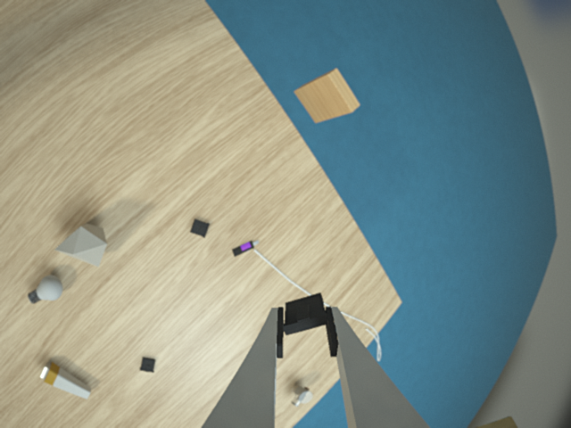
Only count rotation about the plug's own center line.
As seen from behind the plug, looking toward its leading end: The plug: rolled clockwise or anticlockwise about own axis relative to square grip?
anticlockwise

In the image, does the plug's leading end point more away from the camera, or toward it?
away

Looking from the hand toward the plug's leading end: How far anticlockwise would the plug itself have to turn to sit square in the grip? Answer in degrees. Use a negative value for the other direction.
-19

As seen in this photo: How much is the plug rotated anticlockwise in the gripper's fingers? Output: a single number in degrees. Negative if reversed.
19

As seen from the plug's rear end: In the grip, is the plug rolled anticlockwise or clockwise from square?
anticlockwise
